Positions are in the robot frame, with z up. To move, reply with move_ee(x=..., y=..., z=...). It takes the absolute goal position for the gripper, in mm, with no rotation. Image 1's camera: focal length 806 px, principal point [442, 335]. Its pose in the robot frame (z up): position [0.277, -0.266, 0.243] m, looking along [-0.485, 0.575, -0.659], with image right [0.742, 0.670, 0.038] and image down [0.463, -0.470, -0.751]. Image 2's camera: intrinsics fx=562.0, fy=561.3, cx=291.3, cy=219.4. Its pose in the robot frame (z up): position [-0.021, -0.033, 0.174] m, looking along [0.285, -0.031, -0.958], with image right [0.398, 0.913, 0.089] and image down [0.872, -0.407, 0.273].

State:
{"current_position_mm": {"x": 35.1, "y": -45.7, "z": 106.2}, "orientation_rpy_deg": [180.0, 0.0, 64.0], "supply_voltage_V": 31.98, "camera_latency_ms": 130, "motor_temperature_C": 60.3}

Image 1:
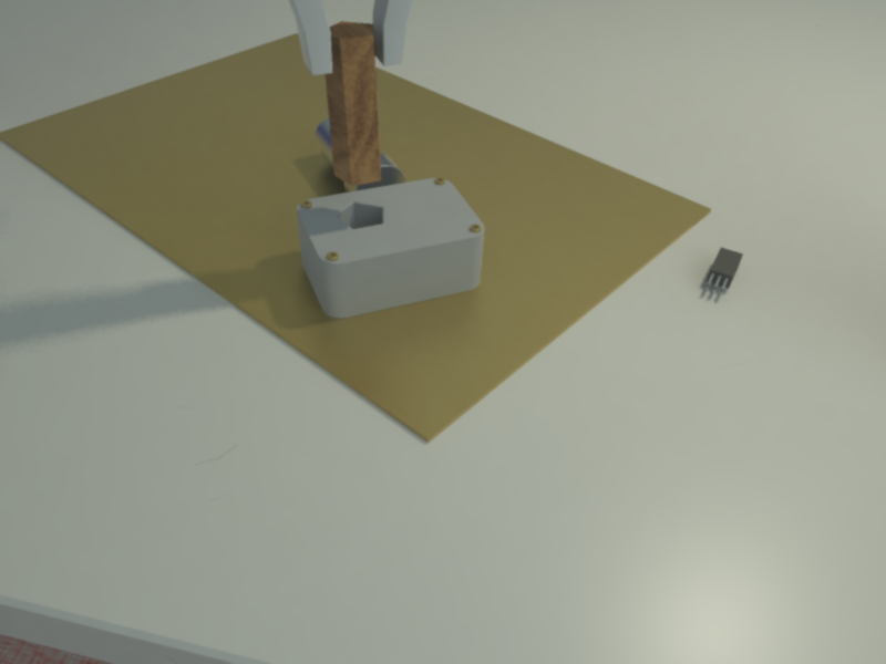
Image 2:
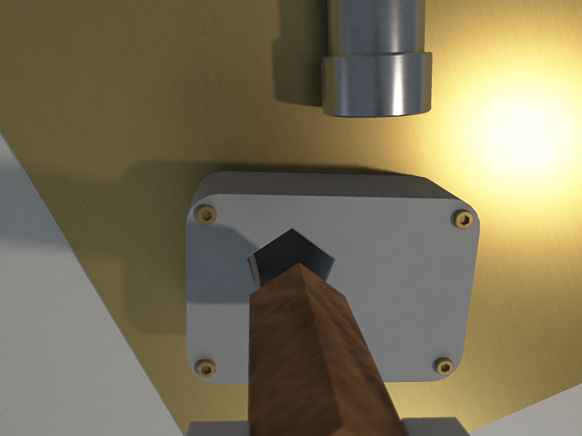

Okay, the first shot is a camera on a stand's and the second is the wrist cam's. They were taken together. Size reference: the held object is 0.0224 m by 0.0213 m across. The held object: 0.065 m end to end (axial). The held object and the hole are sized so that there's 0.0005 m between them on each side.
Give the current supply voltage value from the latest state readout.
31.98 V
